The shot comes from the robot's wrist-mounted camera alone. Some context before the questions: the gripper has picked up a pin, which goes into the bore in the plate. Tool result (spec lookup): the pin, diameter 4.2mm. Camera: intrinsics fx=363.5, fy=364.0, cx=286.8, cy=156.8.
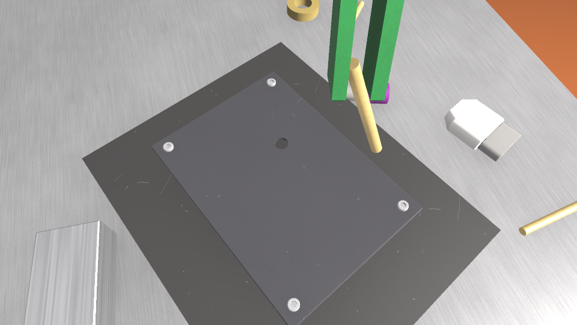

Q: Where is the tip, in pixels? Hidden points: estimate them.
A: [376, 148]
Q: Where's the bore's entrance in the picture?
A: [281, 143]
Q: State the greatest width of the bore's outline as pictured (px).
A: 14 px
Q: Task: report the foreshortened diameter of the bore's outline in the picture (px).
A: 11 px
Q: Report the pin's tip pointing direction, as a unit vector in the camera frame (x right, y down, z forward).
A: [0.34, 0.45, 0.83]
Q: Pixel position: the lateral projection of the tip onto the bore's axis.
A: [281, 134]
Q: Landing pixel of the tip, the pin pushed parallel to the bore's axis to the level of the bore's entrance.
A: [372, 156]
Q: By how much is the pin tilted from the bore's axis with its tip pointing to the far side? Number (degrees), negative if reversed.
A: +6
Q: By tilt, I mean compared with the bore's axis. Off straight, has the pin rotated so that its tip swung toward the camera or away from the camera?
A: Away from the camera
